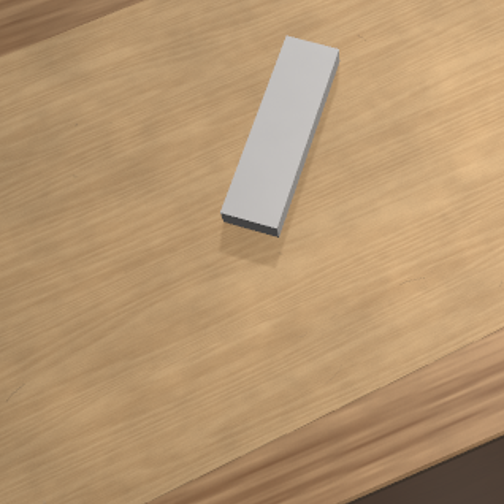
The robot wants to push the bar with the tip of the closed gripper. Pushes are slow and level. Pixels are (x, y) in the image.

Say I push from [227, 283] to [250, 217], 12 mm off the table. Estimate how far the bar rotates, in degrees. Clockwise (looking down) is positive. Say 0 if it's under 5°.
0
